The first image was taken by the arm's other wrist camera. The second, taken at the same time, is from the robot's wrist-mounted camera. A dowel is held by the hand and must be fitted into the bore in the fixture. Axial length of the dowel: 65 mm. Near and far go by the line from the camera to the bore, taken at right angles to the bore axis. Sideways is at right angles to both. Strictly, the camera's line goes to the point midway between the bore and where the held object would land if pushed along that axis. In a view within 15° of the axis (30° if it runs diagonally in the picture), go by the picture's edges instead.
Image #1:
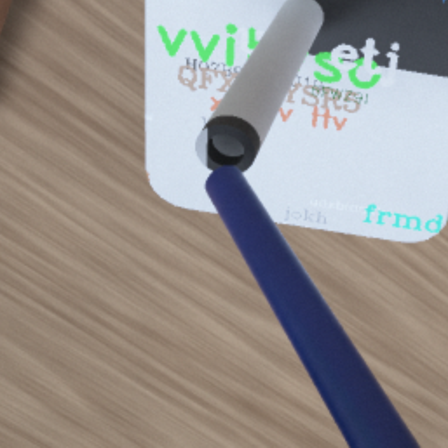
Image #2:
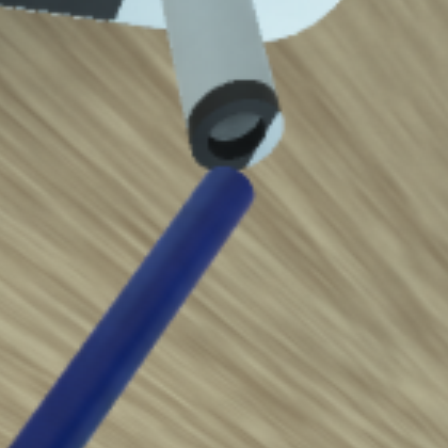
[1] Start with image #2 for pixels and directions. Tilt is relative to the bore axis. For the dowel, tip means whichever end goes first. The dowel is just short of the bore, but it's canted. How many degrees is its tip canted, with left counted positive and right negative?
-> -31°
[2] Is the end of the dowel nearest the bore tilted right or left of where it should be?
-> right
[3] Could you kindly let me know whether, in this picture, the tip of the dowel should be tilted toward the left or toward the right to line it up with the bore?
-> The tip should be tilted toward the left.
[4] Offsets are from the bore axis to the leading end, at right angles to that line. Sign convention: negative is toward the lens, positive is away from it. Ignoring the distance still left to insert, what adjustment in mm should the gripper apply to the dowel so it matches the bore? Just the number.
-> 1.0
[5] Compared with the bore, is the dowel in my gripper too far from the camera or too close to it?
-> It's too close to the camera.
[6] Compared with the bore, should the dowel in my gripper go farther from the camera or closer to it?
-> It should go farther from the camera.
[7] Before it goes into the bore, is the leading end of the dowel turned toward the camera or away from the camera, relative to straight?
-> away
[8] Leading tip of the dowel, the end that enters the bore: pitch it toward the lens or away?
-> Toward the lens
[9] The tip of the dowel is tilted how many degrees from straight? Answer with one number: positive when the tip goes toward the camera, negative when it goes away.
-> -17°
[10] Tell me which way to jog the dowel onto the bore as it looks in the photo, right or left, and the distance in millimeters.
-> Right, 1.5 millimeters
